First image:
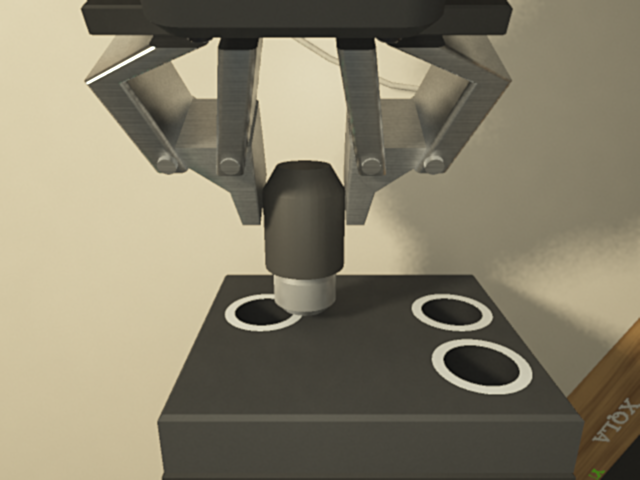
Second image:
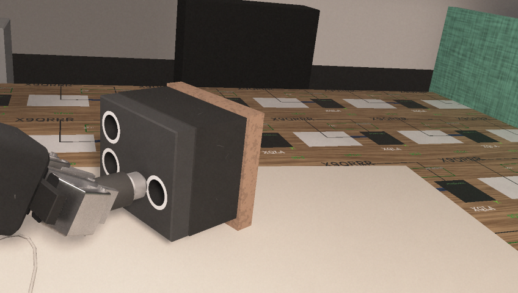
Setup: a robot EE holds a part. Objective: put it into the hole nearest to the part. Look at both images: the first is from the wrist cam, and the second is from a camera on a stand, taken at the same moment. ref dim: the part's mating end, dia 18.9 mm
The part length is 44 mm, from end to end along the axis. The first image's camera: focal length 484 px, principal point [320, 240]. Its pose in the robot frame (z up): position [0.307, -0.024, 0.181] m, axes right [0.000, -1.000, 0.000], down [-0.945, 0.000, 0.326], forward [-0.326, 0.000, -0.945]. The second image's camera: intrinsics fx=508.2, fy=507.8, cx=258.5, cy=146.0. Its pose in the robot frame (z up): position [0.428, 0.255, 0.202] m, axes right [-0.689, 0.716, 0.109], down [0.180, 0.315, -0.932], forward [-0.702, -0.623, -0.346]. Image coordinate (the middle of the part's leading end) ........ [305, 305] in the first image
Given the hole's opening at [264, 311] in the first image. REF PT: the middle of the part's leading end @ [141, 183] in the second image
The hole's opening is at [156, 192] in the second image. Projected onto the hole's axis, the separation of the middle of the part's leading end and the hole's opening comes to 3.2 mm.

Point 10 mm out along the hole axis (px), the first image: [263, 282]
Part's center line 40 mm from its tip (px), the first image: [303, 179]
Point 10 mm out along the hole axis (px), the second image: [144, 196]
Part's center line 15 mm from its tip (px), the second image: [123, 188]
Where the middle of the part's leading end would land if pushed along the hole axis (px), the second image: [145, 182]
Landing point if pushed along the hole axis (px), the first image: [305, 315]
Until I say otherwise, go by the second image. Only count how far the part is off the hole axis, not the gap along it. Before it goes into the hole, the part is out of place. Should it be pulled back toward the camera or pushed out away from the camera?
Pulled back
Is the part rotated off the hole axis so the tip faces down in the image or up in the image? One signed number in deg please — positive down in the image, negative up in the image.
0
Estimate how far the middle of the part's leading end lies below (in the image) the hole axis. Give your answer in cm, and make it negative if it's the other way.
-0.88
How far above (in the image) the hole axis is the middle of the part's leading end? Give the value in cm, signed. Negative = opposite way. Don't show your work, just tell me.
0.88
